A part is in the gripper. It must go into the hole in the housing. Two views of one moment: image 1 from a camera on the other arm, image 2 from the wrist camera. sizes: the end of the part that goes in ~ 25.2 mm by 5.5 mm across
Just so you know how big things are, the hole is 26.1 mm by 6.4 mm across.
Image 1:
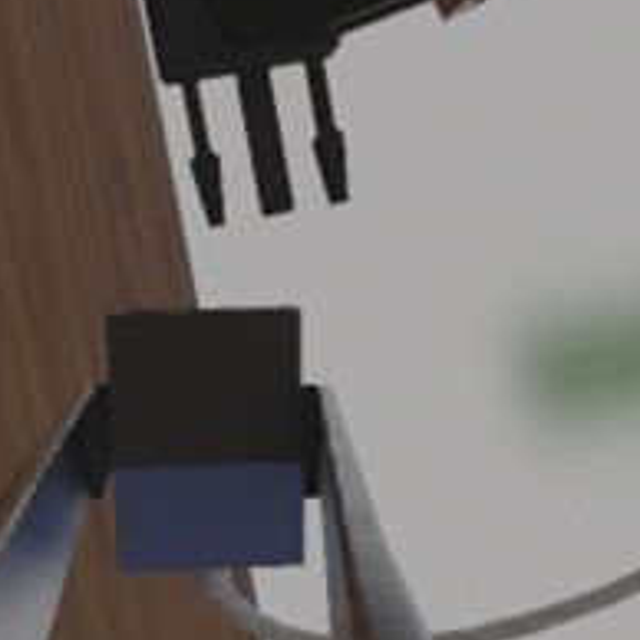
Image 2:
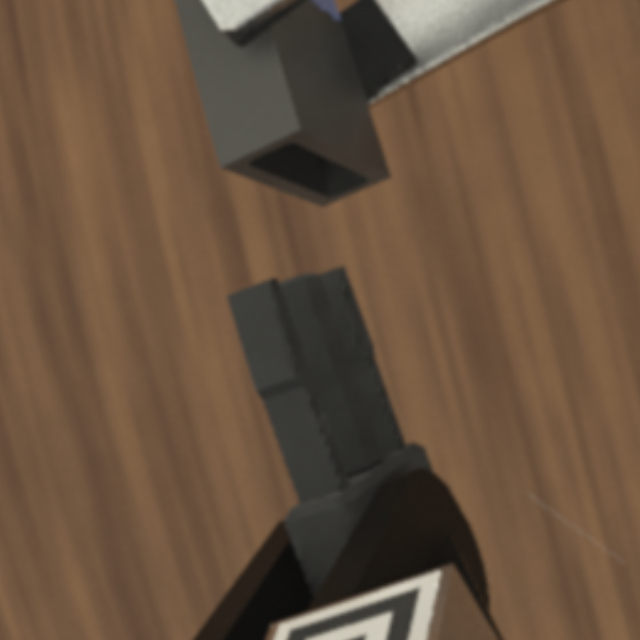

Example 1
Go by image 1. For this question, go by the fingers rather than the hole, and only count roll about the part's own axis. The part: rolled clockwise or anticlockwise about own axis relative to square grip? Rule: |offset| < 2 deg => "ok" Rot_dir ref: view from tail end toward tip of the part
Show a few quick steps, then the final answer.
Across its tip, its midline runs from [209, 227] to [346, 201]
Square in the fingers, that would run from [209, 227] to [346, 201]
So it's rolled about 0°
So: ok
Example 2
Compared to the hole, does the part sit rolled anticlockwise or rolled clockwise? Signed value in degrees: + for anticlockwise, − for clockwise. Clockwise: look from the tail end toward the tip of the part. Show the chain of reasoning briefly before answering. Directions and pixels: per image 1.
Across its tip, its midline runs from [209, 227] to [346, 201]
Matched to the hole, that would run from [209, 227] to [347, 201]
So it's rolled about 2° anticlockwise
So: 2
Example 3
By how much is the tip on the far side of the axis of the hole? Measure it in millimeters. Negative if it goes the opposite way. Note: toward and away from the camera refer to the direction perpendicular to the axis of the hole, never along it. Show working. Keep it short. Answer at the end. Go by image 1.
Image 1: tip at [278, 214], hole at [203, 310]
Image 2: tip at [289, 279], hole at [312, 172]
Let g be the gap along the axis, d the offset away from image 1's camera, and s the offset to the right in image 1
s ≈ 12.5 mm
In image 1 it looks 15.1 mm out along the axis: 1.0 g + 0.06 d = 15.1
In image 2 it looks -6.3 mm across the axis (right is positive): -0.96 d - 0.28 s = -6.3
Solving: g = 14.9 mm, d = 2.9 mm
So: 2.9
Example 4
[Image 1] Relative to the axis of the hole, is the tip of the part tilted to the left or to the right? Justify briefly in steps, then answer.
Tip at [278, 214]
20 mm back along its center line: [254, 89]
If it were straight, that would be at [275, 86]
The difference has a component of 21.0 px to the left
At about 6.31 px/mm, that's 21.0 / 6.31 = 3.3 mm
Its tail end leans asin(3.3 / 20) = 9° that way, so its tip points to the right
So: right
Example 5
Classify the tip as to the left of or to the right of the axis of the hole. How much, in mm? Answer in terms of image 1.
right, 12.5 mm
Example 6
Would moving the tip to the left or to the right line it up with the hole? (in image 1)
left
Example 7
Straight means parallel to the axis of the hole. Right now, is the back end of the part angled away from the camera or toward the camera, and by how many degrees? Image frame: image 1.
Away from the camera, 2 degrees
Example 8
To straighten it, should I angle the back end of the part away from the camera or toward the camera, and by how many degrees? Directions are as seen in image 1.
Toward the camera, 2 degrees
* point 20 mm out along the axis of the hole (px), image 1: [199, 183]
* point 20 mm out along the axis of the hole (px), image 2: [360, 320]
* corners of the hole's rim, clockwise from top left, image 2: [244, 163], [291, 141], [372, 180], [330, 198]
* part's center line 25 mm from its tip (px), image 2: [361, 486]
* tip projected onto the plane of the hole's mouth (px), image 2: [253, 160]
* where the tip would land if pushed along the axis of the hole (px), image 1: [280, 307]
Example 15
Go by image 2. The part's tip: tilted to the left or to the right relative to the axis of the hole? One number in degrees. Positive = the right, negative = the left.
-1
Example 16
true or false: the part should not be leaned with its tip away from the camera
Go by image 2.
false
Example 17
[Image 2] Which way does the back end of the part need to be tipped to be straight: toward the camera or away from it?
The back end needs to be tipped toward the camera.
